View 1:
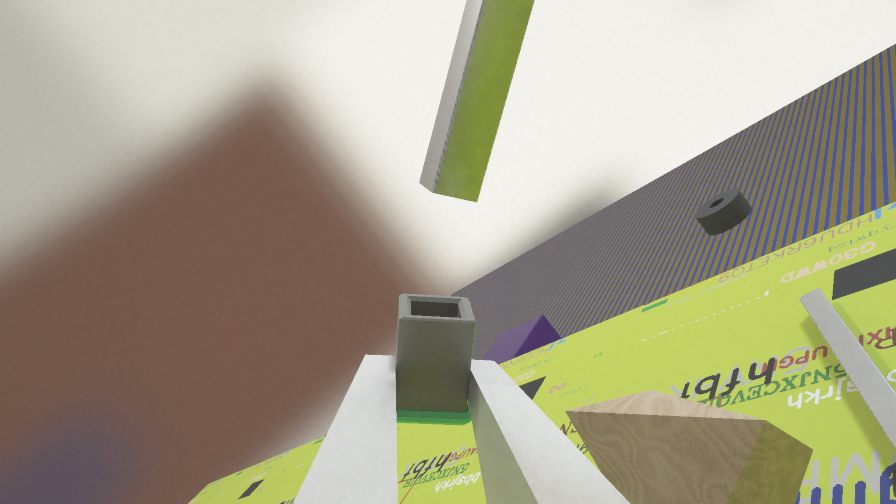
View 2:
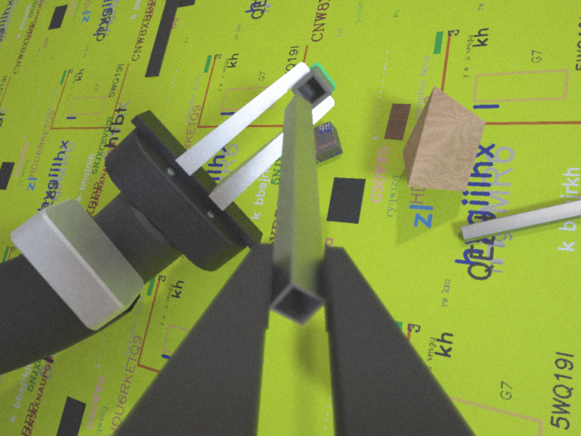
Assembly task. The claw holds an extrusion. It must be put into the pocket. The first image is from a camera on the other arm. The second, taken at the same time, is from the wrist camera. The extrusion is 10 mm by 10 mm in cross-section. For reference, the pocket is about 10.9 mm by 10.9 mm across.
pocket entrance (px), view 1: (435, 306)
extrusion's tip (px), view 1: (447, 192)
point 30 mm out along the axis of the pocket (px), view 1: (447, 171)
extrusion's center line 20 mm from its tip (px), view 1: (474, 94)
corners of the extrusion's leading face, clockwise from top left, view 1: (418, 182), (461, 191), (478, 202), (431, 192)
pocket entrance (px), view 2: (311, 91)
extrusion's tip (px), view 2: (298, 107)
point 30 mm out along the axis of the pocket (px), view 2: (305, 102)
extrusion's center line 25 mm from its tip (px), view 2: (298, 126)
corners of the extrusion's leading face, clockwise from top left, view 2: (295, 93), (312, 104), (300, 121), (284, 109)
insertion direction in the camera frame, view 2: [0.13, -0.41, 0.90]
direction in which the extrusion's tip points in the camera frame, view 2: [0.02, -0.54, 0.84]
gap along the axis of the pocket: 26.3 mm
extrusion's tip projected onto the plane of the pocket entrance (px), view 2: (304, 97)
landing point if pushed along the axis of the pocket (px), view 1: (437, 314)
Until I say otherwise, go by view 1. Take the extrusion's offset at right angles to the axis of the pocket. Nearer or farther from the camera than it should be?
nearer
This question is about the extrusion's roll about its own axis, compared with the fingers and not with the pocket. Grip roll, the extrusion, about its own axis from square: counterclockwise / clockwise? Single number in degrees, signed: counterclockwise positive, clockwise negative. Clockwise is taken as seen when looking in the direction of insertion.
-32
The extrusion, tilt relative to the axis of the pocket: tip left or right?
left
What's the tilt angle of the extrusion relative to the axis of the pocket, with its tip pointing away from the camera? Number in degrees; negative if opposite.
-1
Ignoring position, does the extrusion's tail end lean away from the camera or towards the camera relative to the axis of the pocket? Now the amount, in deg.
1 degree away
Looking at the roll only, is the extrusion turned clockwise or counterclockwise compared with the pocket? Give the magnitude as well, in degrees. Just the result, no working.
15 degrees counterclockwise
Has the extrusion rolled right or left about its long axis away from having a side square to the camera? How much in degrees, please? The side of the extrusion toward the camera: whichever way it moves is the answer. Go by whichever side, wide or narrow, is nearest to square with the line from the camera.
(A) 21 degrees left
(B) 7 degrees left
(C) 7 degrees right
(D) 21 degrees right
D
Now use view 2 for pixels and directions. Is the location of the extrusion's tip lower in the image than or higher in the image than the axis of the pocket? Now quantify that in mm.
3.3 mm lower
